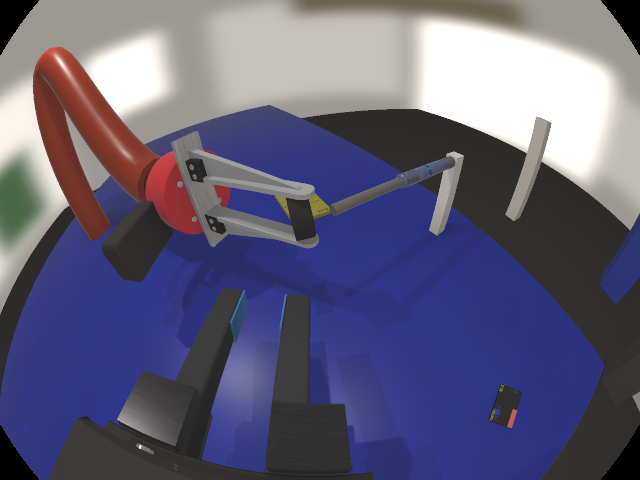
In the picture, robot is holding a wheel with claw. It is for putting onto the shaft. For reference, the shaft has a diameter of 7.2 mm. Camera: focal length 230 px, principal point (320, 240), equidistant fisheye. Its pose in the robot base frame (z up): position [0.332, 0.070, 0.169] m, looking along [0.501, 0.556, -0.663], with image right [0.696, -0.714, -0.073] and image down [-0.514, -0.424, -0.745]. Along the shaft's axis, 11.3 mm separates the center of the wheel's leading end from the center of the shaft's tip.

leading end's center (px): (310, 211)
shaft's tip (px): (332, 210)
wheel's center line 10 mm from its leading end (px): (294, 215)
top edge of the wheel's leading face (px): (304, 186)
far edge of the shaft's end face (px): (330, 211)
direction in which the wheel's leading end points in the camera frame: [0.97, -0.24, 0.07]
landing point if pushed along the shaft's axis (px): (325, 204)
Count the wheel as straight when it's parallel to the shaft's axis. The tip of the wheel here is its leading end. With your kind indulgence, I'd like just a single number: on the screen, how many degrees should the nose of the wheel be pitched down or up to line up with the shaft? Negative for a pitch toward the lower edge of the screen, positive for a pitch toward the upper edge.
+10°
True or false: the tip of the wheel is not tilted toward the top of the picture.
True
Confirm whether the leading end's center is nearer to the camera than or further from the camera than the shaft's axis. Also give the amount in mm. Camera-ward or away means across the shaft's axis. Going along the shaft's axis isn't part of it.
further, 5.7 mm
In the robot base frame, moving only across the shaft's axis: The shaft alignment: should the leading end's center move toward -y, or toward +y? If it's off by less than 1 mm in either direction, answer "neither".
-y
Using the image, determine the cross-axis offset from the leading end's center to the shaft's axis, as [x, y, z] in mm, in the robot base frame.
[-1.7, -7.3, -0.2]
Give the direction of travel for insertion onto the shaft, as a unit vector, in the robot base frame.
[0.98, -0.22, 0.00]
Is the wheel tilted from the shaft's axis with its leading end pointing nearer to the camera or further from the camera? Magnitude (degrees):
nearer, 19 degrees
